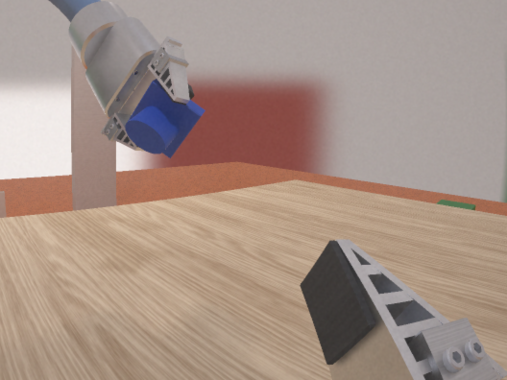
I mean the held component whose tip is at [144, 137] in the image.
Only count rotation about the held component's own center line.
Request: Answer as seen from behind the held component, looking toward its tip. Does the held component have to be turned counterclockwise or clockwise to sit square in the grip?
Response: counterclockwise
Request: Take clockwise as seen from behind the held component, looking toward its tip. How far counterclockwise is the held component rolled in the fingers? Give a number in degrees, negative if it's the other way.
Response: -4
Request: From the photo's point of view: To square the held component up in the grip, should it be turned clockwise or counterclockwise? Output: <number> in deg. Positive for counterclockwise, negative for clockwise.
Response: -4
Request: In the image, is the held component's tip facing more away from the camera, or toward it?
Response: toward
